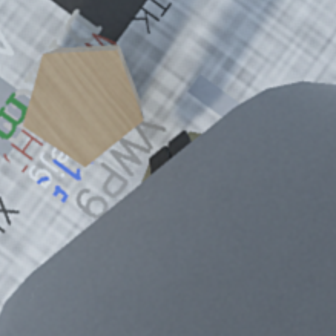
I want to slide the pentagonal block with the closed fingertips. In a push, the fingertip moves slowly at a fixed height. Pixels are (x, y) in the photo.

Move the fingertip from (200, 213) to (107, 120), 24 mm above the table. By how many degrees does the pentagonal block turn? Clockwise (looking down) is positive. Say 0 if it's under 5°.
0
